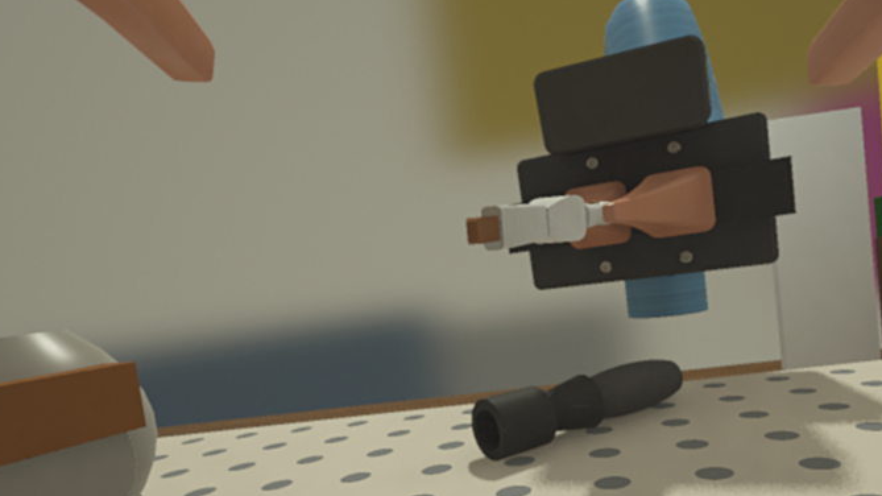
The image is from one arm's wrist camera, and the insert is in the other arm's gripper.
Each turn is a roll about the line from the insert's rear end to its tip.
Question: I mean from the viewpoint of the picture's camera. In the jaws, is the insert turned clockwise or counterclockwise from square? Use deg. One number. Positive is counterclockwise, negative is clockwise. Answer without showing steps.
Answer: -4
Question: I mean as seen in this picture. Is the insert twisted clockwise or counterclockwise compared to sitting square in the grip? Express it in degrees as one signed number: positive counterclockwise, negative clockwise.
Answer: -4
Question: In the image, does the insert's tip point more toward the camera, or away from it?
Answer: toward
